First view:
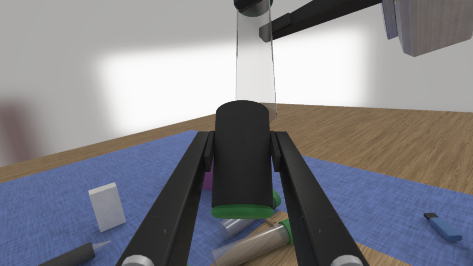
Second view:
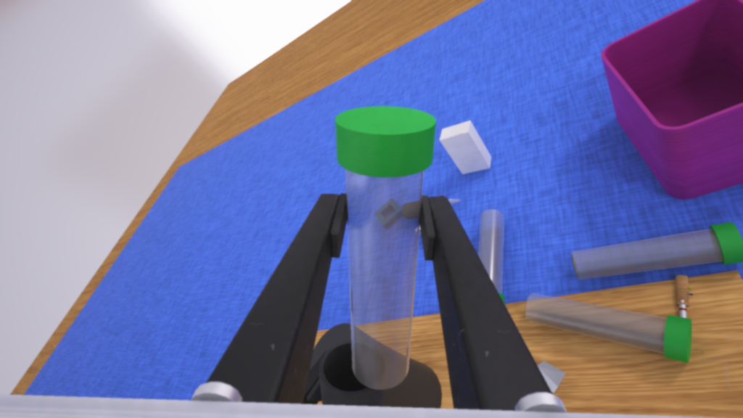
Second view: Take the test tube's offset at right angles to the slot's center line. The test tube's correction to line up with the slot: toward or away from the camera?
Away

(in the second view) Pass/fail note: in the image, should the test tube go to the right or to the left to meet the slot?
To the left
